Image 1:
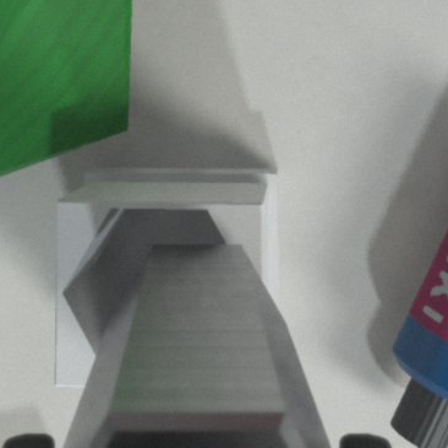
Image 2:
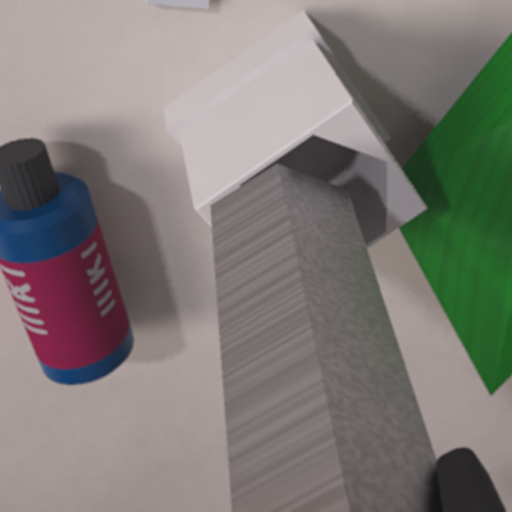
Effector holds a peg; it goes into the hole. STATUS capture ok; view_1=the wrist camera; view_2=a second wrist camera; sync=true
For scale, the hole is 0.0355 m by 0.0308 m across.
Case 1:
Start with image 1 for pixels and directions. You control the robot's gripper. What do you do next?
Tilt the peg's tail end 5 degrees left, pivoting on its tip. Shift the peg 7.3 mm left and 3.7 mm up in the image. Then guide it straight in.

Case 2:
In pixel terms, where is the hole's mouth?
(158, 295)

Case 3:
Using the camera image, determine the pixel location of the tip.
(197, 321)

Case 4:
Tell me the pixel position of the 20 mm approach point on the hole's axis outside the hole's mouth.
(141, 322)

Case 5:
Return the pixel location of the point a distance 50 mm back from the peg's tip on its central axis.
(197, 420)

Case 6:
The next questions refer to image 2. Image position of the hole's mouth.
(316, 209)

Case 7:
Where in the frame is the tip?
(281, 225)

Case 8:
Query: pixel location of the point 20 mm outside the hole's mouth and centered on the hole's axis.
(341, 266)

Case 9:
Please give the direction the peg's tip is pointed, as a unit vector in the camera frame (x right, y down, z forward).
[-0.18, -0.54, 0.82]

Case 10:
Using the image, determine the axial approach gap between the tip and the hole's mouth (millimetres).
2.9 mm

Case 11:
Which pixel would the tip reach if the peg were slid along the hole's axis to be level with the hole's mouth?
(278, 217)

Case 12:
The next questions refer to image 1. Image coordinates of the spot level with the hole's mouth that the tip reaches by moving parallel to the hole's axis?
(198, 317)

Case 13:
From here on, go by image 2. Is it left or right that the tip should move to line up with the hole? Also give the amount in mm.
Right, 8.0 mm

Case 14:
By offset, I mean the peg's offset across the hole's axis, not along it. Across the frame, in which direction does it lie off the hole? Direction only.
left
